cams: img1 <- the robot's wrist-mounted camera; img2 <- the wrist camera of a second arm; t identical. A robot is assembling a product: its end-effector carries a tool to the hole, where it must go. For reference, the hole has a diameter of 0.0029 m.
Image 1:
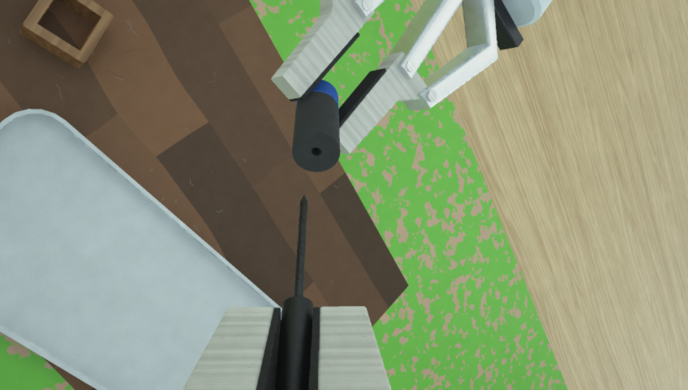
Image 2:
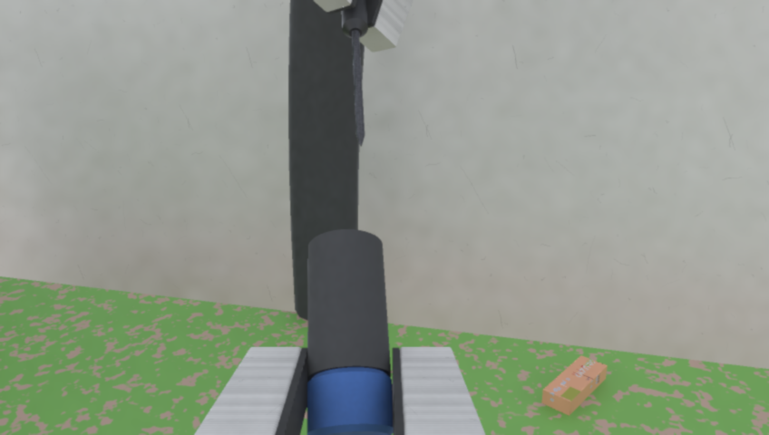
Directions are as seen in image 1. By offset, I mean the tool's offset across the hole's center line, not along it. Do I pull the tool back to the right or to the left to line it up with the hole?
right

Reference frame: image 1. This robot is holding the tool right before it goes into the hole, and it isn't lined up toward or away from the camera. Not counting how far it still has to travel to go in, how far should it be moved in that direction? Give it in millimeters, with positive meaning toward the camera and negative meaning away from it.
-3 mm

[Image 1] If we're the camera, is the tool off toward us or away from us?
toward us

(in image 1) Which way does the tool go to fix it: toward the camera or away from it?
Away from the camera, 3 mm.
